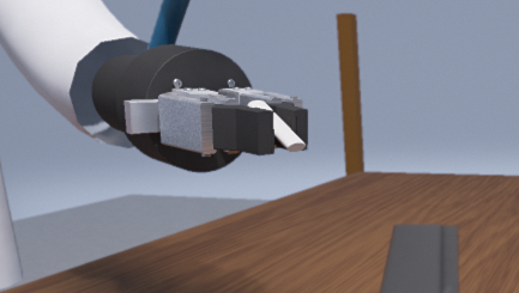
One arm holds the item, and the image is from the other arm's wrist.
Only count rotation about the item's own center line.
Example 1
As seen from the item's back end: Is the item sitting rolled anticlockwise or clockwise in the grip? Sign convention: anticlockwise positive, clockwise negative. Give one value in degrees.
+5
